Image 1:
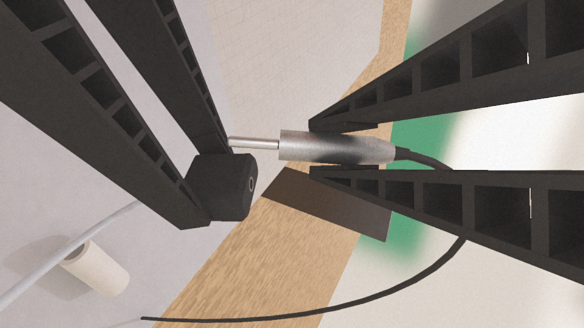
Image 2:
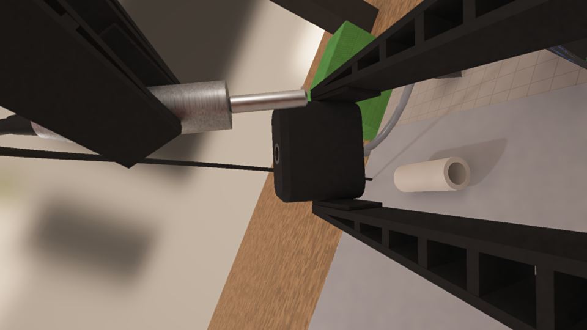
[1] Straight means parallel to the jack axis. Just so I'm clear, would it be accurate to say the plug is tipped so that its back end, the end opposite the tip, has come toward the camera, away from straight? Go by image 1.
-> No
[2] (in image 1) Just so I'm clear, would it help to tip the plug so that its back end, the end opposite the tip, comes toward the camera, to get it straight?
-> Yes
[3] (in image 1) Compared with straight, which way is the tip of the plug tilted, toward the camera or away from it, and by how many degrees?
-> Toward the camera, 11°
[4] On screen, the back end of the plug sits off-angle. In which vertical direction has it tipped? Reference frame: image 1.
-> Down
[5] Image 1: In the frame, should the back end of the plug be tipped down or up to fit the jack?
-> up
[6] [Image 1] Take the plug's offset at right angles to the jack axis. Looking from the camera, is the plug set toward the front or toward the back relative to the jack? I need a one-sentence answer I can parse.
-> It is set toward the front.
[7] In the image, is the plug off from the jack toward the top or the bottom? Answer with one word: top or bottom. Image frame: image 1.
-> top
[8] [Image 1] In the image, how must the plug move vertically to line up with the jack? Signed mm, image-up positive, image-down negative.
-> -17.2 mm
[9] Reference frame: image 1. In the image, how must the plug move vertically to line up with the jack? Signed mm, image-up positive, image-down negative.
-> -17.2 mm
